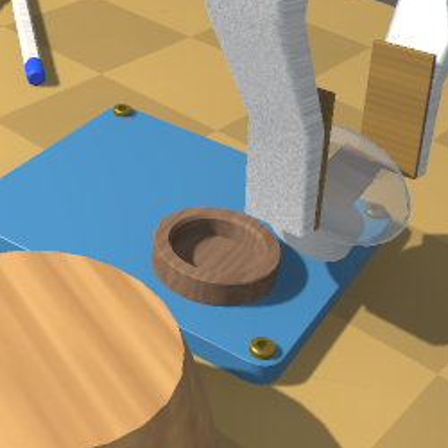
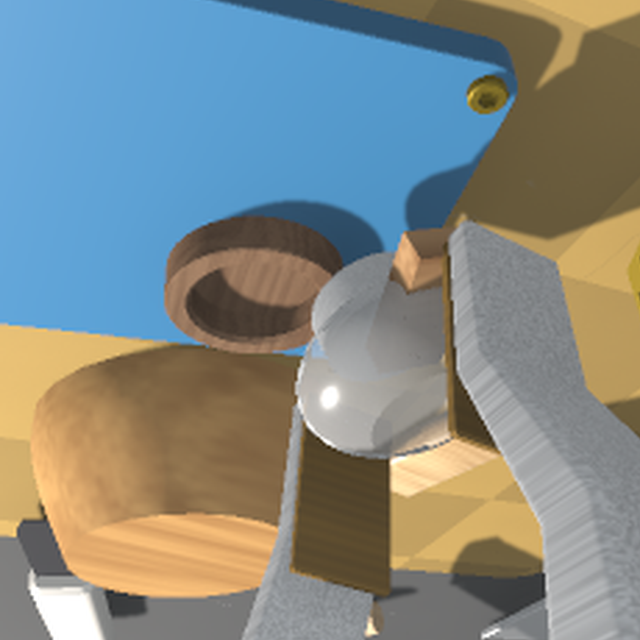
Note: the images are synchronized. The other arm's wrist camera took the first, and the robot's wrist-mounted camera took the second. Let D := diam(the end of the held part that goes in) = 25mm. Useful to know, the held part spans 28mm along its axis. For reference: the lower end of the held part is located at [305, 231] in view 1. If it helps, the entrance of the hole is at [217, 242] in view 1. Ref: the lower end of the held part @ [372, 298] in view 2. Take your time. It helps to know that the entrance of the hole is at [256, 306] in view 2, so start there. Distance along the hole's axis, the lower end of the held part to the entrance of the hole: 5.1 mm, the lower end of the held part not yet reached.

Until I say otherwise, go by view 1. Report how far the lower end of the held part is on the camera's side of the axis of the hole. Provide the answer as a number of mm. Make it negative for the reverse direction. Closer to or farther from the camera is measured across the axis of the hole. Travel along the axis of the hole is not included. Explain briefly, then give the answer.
View 1: leading end at [305, 231], hole at [217, 242]
View 2: leading end at [372, 298], hole at [256, 306]
Let g be the gap along the axis, d the offset away from view 1's camera, and s the offset to the right in view 1
s ≈ 22.6 mm
In view 1 it looks 7.3 mm out along the axis: 0.81 g + 0.58 d - 0.03 s = 7.3
In view 2 it looks -1.5 mm out along the axis: 0.81 g - 0.58 d - 0.08 s = -1.5
Solving: g = 5.1 mm, d = 6.6 mm
Answer: -6.6
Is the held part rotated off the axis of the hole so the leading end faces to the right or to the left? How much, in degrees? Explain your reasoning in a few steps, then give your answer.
Leading end at [305, 231]
20 mm back along its center line: [342, 175]
If it were straight, that would be at [319, 169]
The difference has a component of 24.2 px to the right
At about 3.89 px/mm, that's 24.2 / 3.89 = 6.2 mm
Its rear end leans asin(6.2 / 20) = 18° that way, so its leading end points to the left
Answer: left, 18°
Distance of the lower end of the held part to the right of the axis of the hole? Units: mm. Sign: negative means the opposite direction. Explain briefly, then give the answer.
Leading end at [305, 231], hole at [217, 242]
Gap along the axis ≈ 5.1 mm
Pushed straight in, it lands at [301, 246]
Its miss has a component of 83.1 px to the right
Scale that way ≈ 3.68 px/mm
Offset = 83.1 / 3.68 = 22.6 mm
Answer: 22.6
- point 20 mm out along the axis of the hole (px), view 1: [228, 181]
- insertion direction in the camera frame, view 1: [-0.09, 0.85, 0.51]
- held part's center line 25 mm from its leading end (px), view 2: [427, 400]
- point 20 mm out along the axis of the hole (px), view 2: [256, 395]
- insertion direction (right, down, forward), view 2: [-0.09, -0.82, 0.56]
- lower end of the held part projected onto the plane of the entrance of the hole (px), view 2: [370, 276]
